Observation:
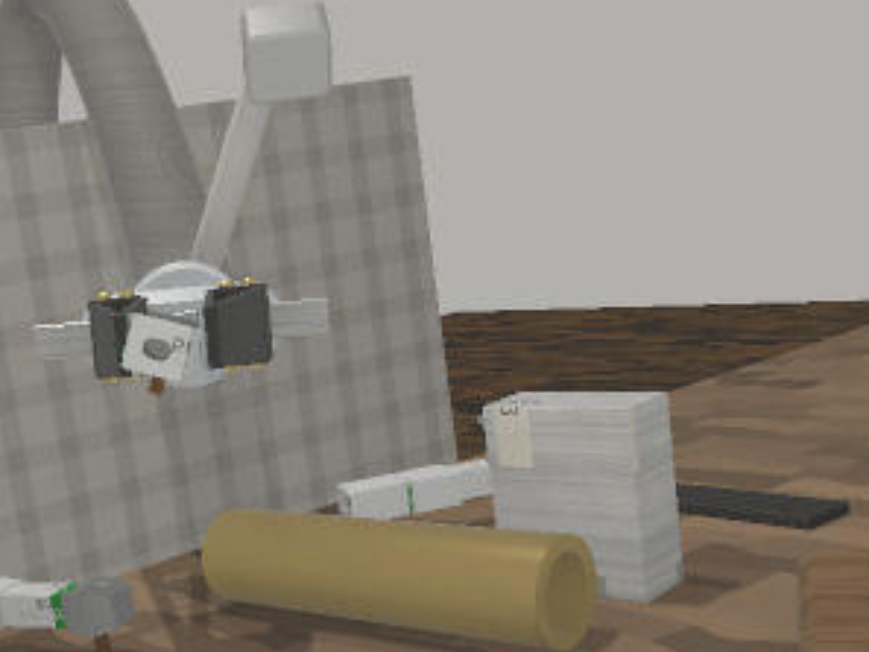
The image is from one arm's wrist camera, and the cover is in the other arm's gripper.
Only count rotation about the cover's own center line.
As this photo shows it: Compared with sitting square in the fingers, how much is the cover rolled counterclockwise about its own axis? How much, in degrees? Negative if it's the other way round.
-19.7
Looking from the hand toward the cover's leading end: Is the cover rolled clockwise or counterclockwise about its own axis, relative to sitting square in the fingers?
Counterclockwise
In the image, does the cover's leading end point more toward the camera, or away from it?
Toward
